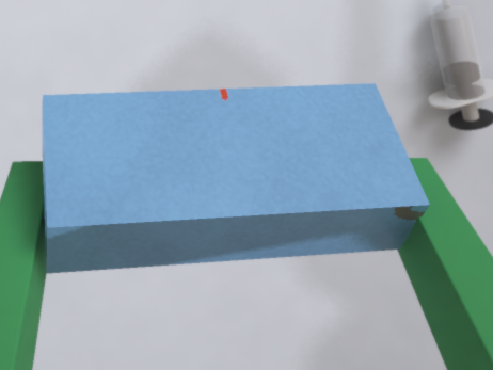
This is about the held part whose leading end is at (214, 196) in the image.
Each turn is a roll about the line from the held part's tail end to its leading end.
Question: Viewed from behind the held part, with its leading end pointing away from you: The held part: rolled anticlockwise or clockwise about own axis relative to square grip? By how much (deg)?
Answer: Anticlockwise, 7°
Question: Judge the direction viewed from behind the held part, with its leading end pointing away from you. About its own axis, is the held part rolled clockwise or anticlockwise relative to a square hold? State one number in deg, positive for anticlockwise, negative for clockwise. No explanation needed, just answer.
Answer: 7
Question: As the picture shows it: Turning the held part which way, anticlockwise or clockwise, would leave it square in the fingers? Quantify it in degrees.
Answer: Clockwise, 7°
